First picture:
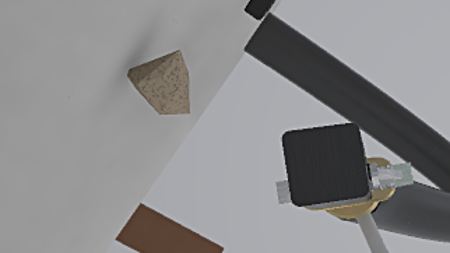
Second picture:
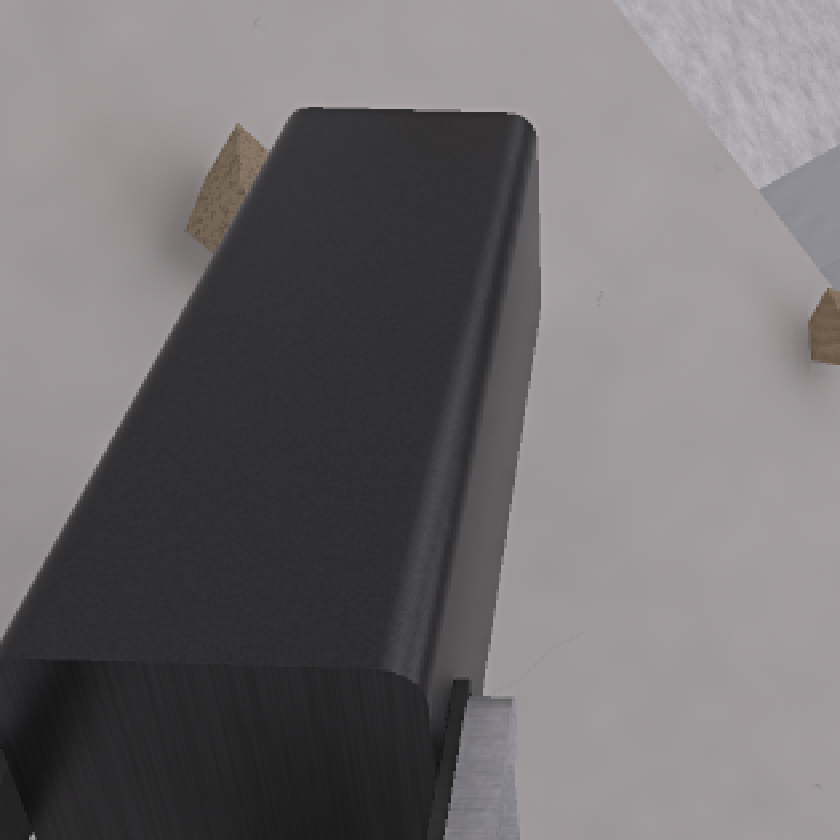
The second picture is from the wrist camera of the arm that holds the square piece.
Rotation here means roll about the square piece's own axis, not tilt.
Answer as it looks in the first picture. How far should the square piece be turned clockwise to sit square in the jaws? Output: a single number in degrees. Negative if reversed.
0.0

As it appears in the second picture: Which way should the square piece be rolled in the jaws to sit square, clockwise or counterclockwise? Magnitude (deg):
0.0°
